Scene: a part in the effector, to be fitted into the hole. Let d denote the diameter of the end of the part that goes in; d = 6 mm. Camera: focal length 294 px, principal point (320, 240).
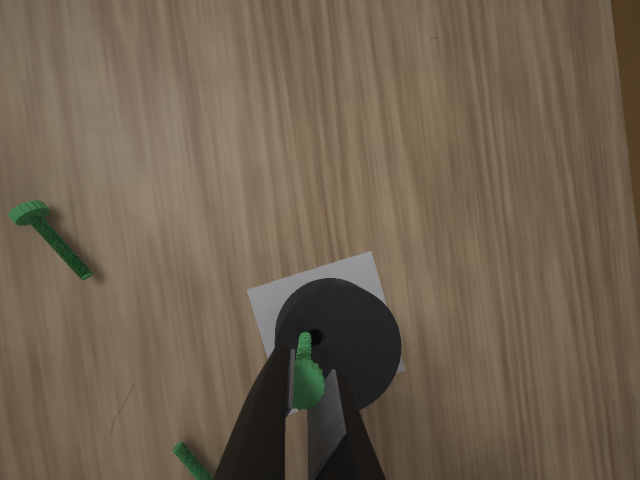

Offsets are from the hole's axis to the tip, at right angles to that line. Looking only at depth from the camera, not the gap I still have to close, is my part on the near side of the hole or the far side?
It's on the near side.
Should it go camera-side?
No.
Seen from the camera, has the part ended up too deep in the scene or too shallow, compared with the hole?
Too shallow
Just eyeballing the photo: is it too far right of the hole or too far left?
It's too far left.
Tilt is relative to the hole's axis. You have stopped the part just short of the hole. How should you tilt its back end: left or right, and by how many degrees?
Right, 7°
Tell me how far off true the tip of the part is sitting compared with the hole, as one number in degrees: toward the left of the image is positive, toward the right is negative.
-7°
